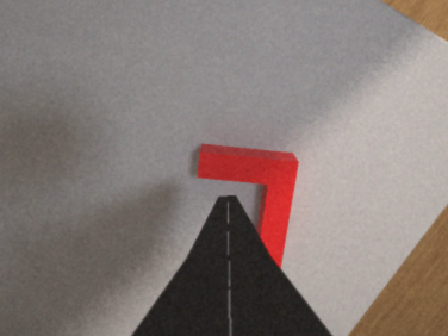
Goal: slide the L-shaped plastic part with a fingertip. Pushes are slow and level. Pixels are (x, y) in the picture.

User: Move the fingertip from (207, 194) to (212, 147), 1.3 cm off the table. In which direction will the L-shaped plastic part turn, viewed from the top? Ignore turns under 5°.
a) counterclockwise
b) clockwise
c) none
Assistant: b
